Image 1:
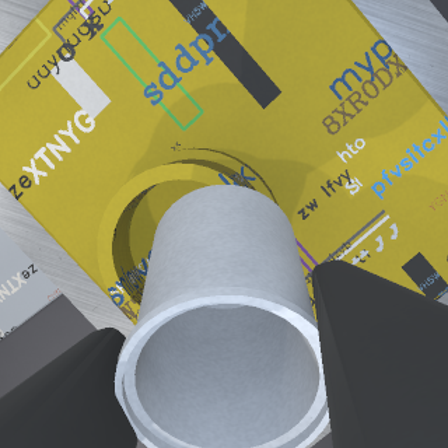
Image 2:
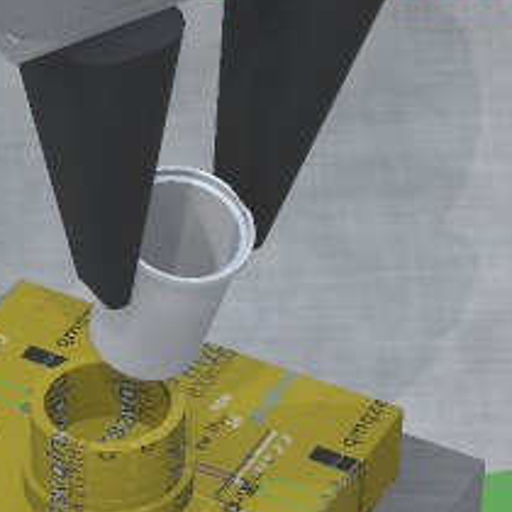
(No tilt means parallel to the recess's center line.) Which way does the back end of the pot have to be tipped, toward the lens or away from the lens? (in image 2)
Away from the lens
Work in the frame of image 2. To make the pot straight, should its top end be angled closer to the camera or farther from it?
It should be angled farther from the camera.
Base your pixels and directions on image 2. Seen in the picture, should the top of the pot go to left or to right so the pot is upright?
left
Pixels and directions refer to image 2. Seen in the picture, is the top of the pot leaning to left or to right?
right
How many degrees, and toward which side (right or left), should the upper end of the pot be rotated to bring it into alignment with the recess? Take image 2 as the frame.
11° to the left
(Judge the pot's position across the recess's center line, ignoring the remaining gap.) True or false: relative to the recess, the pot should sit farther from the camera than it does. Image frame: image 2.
False
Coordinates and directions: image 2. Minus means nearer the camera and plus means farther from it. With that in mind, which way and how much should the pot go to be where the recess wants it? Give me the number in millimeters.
-5.6 mm
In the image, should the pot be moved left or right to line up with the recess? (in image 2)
Left
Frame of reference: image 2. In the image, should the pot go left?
Yes
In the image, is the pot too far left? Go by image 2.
No
